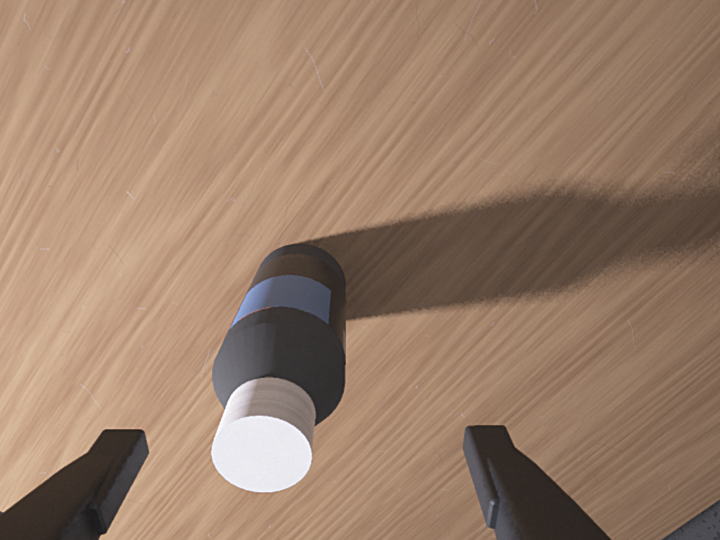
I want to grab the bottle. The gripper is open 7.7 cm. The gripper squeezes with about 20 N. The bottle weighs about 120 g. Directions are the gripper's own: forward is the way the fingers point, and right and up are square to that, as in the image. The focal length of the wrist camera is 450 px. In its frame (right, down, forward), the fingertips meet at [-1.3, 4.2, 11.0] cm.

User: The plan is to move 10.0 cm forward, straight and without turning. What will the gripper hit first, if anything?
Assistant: The bottle

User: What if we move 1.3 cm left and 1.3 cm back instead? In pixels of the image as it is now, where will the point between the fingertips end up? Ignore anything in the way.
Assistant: [241, 484]

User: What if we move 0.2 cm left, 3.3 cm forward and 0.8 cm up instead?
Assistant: [309, 340]
